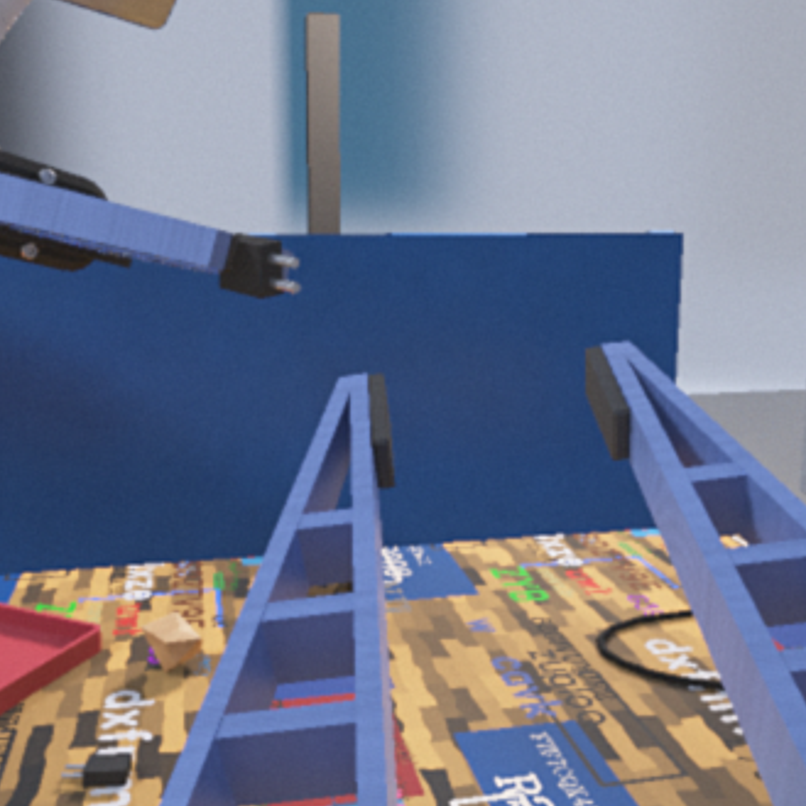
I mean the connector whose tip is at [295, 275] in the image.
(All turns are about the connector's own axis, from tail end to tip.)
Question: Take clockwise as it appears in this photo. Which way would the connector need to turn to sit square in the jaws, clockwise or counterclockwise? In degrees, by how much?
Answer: 22 degrees clockwise
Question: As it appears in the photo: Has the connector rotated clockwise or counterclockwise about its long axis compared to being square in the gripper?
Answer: Counterclockwise
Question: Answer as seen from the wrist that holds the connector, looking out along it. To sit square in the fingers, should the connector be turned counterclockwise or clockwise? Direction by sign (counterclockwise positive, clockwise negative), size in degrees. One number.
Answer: 22
